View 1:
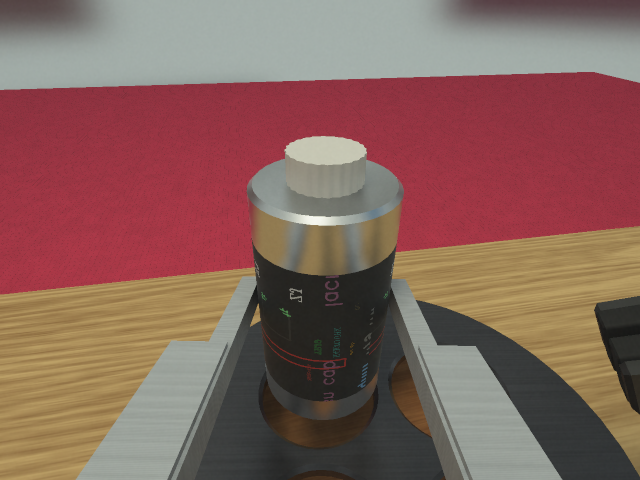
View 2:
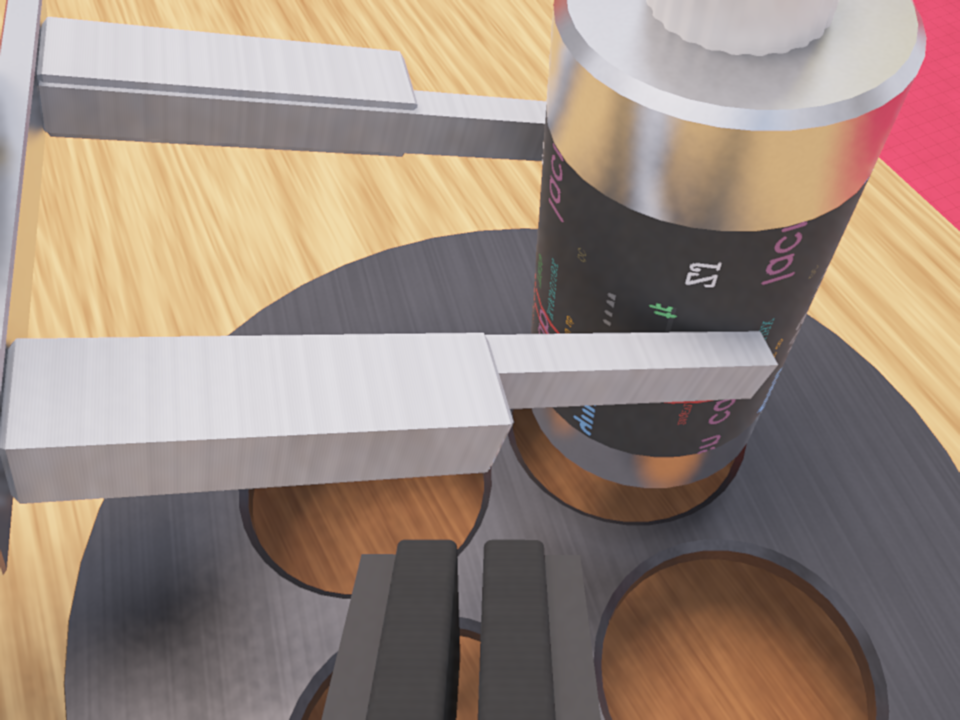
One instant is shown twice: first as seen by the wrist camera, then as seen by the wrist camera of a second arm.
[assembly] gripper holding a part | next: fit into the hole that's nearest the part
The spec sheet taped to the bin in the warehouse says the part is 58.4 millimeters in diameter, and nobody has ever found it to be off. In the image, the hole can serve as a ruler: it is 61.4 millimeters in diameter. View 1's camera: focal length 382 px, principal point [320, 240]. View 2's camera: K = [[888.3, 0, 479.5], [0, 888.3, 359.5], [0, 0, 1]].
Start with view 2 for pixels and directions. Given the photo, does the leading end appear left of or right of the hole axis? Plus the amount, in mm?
right, 2.5 mm
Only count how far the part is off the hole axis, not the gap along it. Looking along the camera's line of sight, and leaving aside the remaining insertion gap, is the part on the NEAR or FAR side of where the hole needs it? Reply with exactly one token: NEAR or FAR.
NEAR
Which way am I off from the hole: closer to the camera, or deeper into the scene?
Closer to the camera.
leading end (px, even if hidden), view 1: [322, 370]
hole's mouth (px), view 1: [318, 389]
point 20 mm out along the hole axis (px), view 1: [318, 365]
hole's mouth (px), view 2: [625, 415]
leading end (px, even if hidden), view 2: [640, 390]
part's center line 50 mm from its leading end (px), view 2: [674, 258]
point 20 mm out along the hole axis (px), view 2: [635, 372]
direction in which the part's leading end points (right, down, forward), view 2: [0.00, 0.59, 0.81]
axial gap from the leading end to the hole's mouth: 14.0 mm
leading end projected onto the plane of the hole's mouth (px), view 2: [633, 420]
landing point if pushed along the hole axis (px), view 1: [321, 386]
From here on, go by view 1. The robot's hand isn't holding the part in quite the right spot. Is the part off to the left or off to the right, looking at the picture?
It's off to the right.
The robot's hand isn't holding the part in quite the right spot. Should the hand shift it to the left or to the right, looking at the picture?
It should shift it to the left.
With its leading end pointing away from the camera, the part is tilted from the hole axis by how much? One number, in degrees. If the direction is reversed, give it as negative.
0
